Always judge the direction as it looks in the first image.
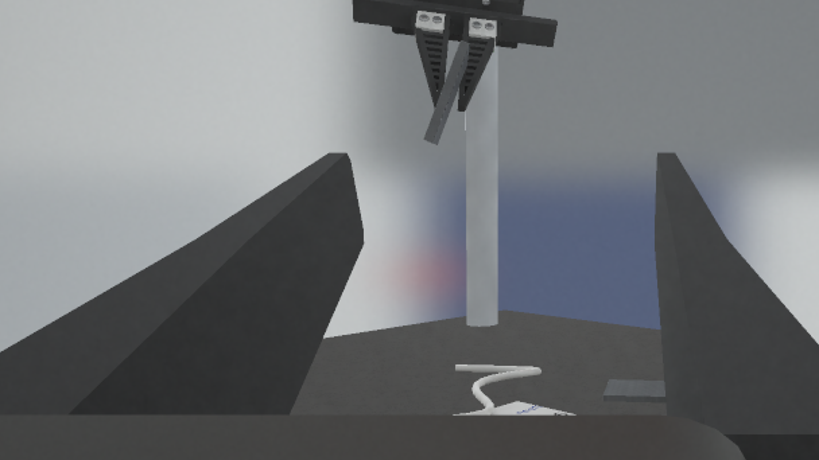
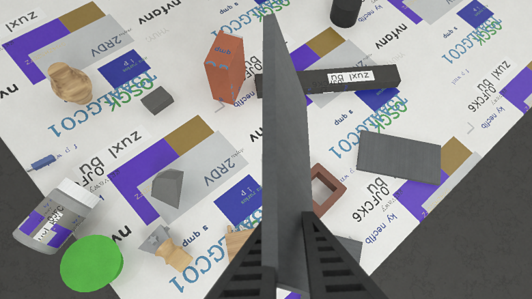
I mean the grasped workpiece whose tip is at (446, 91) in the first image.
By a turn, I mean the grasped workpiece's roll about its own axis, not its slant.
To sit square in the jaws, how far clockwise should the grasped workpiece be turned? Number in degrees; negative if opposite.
-15.6
